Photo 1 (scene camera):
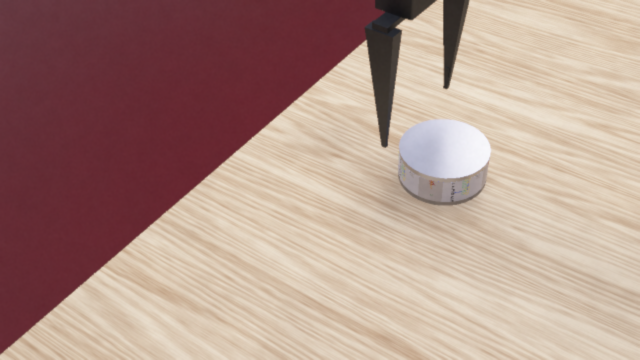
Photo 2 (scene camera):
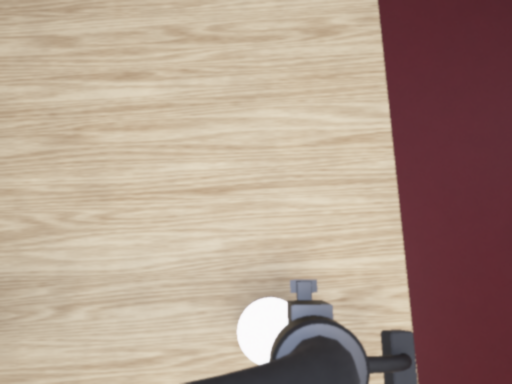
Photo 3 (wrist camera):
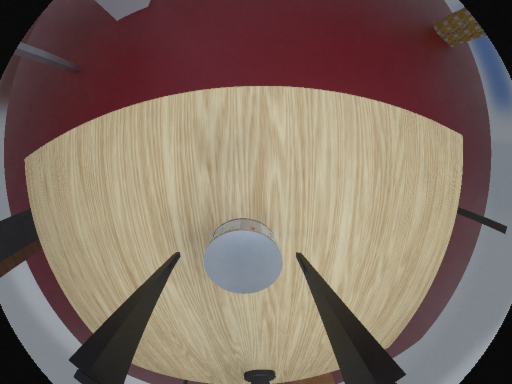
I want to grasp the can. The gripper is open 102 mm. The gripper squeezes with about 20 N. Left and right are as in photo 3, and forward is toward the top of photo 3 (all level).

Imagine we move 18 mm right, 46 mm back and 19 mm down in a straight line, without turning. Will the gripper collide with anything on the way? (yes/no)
no
